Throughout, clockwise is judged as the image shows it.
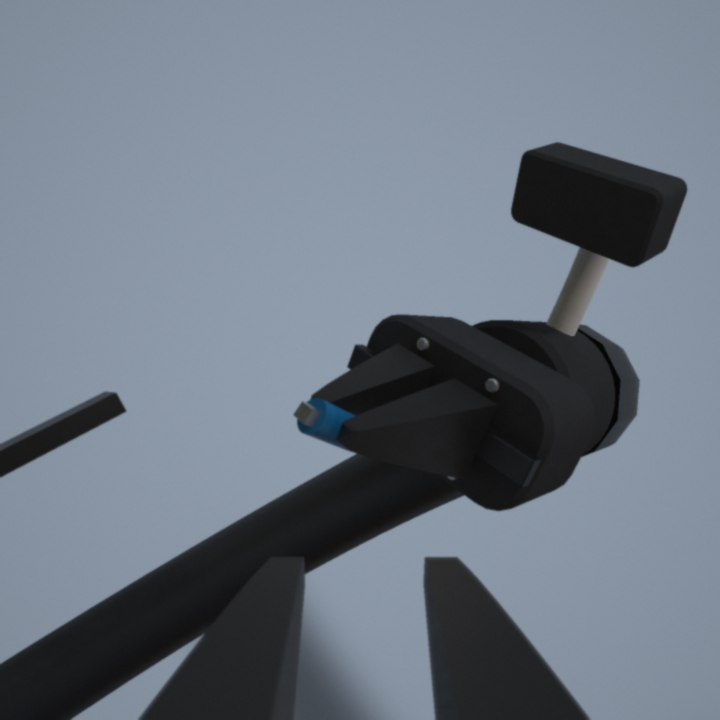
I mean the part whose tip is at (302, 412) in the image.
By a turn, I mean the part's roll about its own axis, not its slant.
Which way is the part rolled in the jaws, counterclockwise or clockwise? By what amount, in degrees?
0.0°
